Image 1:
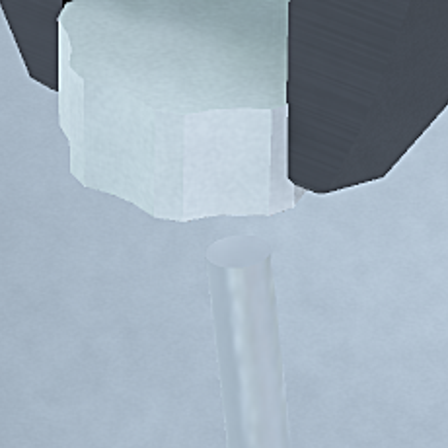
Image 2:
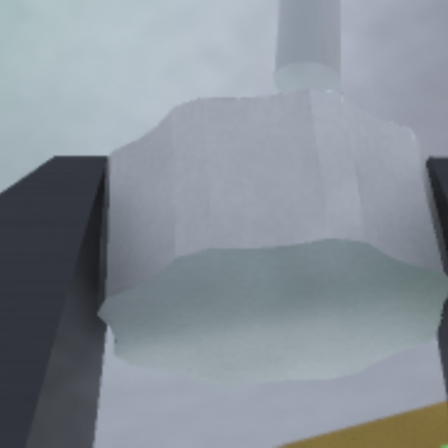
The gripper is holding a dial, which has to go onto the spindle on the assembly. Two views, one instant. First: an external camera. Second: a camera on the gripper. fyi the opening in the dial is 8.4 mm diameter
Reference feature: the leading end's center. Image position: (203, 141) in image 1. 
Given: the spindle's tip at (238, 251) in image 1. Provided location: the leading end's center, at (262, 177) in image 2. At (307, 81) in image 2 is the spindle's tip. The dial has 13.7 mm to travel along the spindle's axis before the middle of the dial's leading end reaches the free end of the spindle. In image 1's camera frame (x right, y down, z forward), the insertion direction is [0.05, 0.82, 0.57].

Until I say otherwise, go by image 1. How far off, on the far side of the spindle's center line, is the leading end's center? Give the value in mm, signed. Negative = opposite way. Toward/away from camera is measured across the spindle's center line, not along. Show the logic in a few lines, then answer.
Image 1: leading end at (203, 141), spindle at (238, 251)
Image 2: leading end at (262, 177), spindle at (307, 81)
Let g be the gap along the axis, d the offset away from image 1's camera, and s the offset to the right in image 1
s ≈ -2.7 mm
In image 1 it looks 13.7 mm out along the axis: 0.87 g + 0.49 d = 13.7
In image 2 it looks 10.6 mm out along the axis: 0.82 g - 0.43 d - 0.37 s = 10.6
Solving: g = 13.7 mm, d = 3.7 mm
Answer: 3.7

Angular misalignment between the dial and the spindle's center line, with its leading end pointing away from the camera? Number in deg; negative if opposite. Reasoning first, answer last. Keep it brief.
Leading end at (203, 141)
10 mm back along its center line: (204, 71)
If it were straight, that would be at (195, 67)
The difference has a component of 4.1 px nearer to the camera
At about 3.79 px/mm, that's 4.1 / 3.79 = 1.1 mm
Its tail end leans asin(1.1 / 10) = 6° that way, so its leading end points further from the camera
Answer: 6

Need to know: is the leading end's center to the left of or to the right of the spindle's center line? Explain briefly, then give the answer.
Leading end at (203, 141), spindle at (238, 251)
Gap along the axis ≈ 13.7 mm
Pushed straight on, it lands at (214, 238)
Its miss has a component of 22.3 px to the left
Scale that way ≈ 8.13 px/mm
Offset = 22.3 / 8.13 = 2.7 mm
Answer: Left

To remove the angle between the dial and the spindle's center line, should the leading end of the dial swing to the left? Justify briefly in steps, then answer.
Leading end at (203, 141)
10 mm back along its center line: (204, 71)
If it were straight, that would be at (195, 67)
The difference has a component of 9.1 px to the right
At about 8.36 px/mm, that's 9.1 / 8.36 = 1.1 mm
Its tail end leans asin(1.1 / 10) = 6° that way, so its leading end points to the left
Answer: No

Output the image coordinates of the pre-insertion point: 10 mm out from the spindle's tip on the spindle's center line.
(230, 179)

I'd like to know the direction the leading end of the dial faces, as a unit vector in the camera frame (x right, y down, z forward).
[-0.07, 0.76, 0.65]

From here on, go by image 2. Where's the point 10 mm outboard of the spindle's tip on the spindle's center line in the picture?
(304, 155)

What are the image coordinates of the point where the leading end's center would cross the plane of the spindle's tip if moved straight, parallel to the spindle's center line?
(270, 74)

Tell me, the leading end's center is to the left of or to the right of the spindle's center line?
Left

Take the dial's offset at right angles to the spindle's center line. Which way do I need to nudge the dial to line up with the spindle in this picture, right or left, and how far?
Right, 4.5 mm

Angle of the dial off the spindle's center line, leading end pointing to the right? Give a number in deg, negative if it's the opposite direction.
-9
